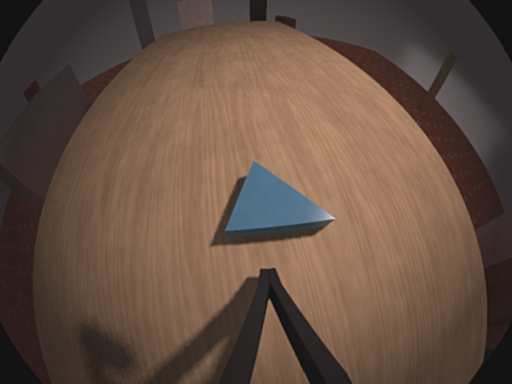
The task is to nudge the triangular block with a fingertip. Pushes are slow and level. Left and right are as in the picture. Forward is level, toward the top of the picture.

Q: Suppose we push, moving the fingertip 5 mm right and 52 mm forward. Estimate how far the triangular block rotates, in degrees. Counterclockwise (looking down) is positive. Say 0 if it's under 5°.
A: 0

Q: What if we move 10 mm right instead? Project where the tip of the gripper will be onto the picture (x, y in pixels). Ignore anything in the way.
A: (281, 276)

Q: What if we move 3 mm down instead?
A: (267, 277)

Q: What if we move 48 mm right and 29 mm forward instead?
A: (324, 238)

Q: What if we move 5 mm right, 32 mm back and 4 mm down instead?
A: (274, 316)

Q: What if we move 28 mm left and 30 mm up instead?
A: (223, 275)

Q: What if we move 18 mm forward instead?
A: (267, 254)
